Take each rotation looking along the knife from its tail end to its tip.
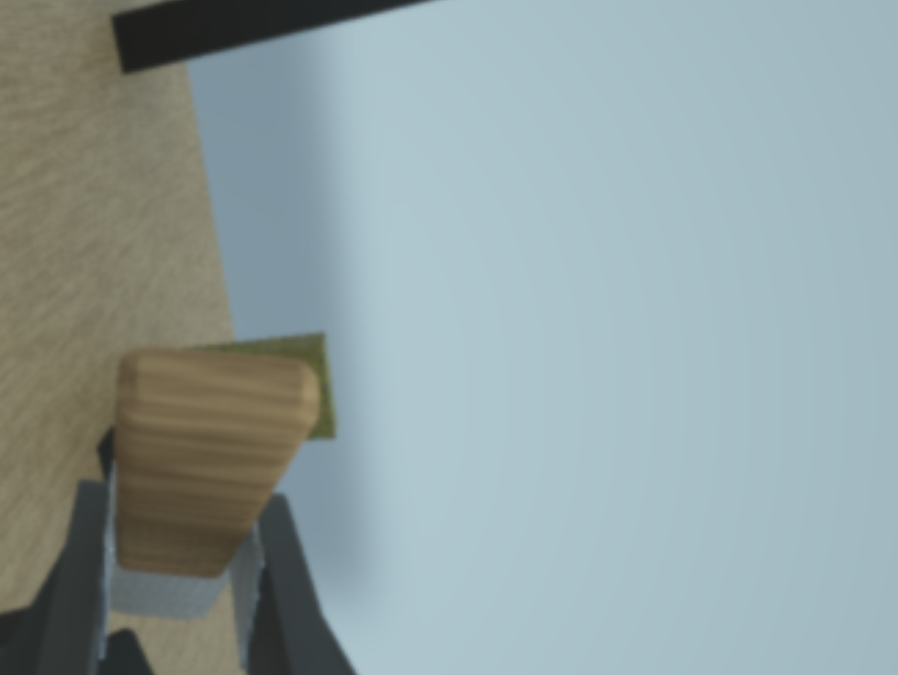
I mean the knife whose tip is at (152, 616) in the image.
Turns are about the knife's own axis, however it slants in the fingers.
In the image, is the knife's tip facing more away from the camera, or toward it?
away
